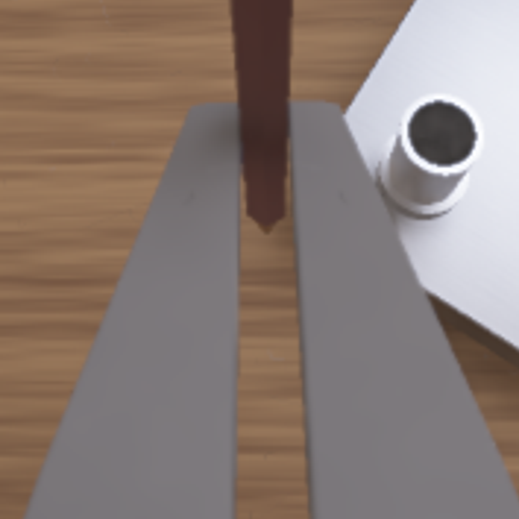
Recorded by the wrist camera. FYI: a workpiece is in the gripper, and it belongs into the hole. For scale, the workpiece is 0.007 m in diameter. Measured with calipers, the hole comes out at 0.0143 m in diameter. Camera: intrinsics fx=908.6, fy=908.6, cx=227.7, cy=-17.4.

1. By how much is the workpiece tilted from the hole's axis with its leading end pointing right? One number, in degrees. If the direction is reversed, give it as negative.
-2
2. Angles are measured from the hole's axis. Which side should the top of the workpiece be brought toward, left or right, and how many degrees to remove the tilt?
Left, 2°
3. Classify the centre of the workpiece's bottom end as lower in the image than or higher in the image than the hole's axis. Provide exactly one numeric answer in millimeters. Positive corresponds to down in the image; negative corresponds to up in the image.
24.0
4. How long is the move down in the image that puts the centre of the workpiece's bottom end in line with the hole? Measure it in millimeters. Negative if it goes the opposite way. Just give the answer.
-24.0
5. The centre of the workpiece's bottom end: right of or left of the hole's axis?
Left
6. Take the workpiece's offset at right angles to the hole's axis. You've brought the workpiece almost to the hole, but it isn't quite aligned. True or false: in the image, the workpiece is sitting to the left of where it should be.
True
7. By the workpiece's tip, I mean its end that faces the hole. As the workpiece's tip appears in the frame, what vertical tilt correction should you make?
Tip tilted up
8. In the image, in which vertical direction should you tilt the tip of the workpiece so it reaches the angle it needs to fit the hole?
Up
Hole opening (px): (442, 133)
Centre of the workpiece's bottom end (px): (266, 233)
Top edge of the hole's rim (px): (438, 100)
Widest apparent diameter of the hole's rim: 72 px
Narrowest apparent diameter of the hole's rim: 65 px
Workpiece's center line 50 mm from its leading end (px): (264, 117)
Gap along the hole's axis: 23.9 mm
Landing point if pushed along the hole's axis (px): (270, 255)
